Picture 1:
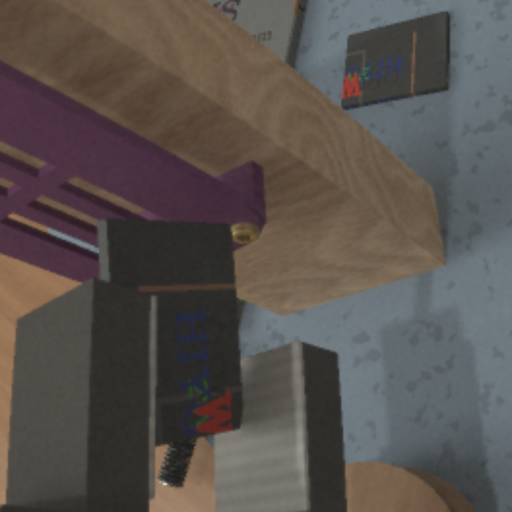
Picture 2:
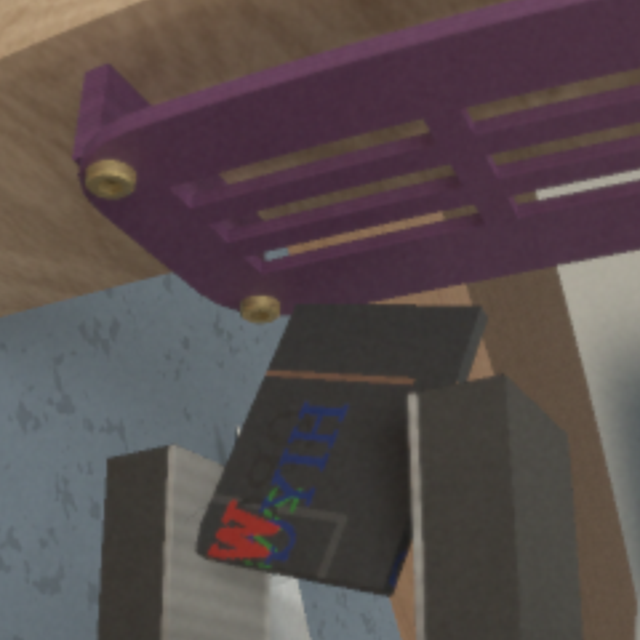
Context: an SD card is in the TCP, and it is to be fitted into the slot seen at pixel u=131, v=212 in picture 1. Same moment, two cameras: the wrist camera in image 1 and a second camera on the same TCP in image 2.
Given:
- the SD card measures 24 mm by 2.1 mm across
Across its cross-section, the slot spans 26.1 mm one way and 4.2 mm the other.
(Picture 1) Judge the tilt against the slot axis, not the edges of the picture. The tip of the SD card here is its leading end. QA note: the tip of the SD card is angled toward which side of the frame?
Left

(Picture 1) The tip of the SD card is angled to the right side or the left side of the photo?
It is angled to the left side.

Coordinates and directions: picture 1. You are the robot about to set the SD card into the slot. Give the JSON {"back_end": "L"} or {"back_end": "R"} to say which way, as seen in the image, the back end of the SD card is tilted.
{"back_end": "R"}

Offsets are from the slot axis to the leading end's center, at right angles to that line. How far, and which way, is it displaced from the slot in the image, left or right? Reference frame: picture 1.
5.6 mm right

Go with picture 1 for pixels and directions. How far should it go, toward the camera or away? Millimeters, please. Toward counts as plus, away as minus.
-5.5 mm

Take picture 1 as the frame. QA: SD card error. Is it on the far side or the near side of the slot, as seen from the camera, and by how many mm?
Near side, 5.5 mm

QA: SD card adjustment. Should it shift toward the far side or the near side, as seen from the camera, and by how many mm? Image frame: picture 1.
Far side, 5.5 mm

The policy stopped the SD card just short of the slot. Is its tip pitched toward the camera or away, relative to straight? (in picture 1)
Its tip is pitched toward the camera.

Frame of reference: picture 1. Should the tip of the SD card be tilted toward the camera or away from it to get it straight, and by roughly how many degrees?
Away from the camera, 20.4°

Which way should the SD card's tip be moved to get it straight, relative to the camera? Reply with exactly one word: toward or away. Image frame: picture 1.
away
